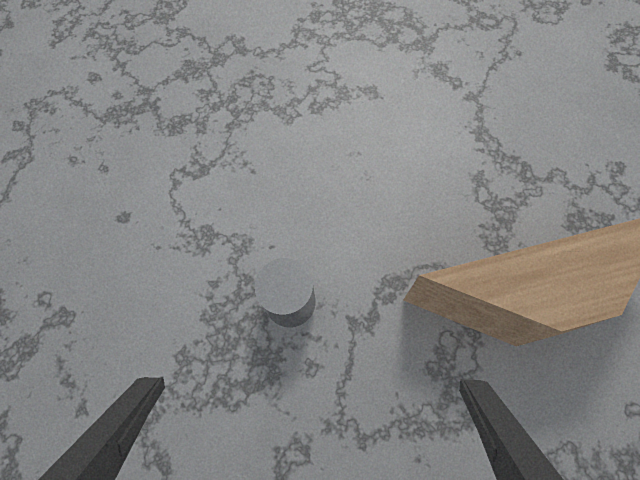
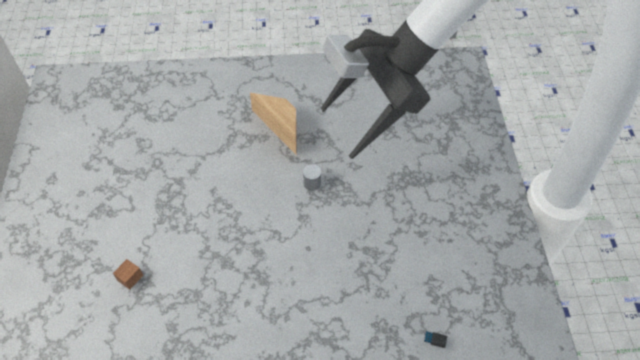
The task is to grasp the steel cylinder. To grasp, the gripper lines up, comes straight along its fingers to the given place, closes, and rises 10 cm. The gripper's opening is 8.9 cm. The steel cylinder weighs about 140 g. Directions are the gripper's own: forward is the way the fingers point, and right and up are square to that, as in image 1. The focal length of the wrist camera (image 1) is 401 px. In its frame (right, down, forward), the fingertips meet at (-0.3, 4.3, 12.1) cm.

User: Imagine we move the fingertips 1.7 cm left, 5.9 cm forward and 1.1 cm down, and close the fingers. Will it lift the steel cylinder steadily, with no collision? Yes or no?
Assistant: No

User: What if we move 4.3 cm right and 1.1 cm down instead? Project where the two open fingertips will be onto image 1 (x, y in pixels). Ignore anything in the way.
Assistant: (305, 414) and (599, 417)

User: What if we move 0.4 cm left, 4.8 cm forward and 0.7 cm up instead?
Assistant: (199, 292) and (416, 293)
